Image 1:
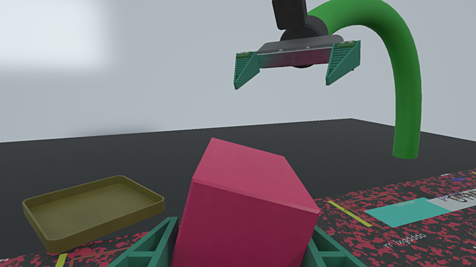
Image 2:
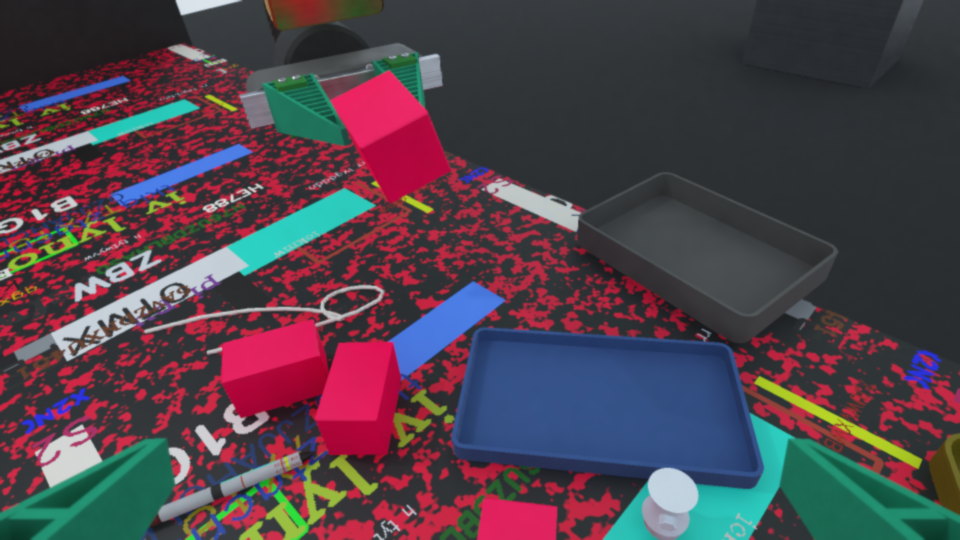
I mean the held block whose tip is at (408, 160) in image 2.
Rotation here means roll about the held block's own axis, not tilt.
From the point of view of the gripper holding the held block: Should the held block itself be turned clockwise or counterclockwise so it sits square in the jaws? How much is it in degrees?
counterclockwise, 15°

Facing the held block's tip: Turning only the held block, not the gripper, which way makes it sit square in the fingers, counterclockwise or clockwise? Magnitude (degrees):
clockwise, 15°

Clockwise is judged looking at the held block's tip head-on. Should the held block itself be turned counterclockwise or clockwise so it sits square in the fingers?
clockwise
